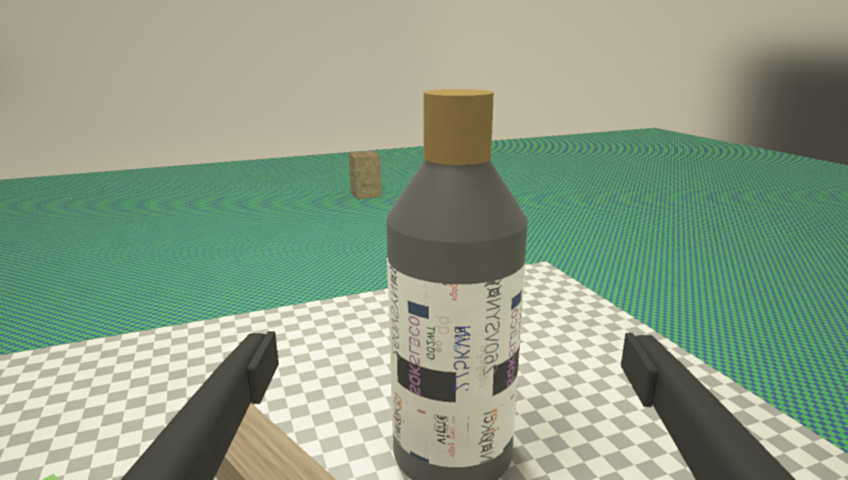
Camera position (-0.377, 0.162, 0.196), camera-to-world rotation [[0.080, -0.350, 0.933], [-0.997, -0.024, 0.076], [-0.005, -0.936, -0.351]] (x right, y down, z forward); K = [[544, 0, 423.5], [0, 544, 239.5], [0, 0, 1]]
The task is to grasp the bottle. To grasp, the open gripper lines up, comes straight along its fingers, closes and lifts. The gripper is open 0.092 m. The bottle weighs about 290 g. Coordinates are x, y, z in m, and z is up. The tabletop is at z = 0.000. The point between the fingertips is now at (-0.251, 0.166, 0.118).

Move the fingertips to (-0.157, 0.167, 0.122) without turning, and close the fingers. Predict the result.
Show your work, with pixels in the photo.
Open fingertips: (346, 221) and (563, 222)
Their height above the table: 0.122 m
Way in: clear.
The fingers overlap it by 0.026 m from their tips.
Width at the pads: 0.059 m
Once gripped, the pads press on it about 5° from head-on.
Weight: about 290 g
Center of mass: (454, 320)
The pads can hold that.
Answer: It's held firmly, and lifts cleanly.
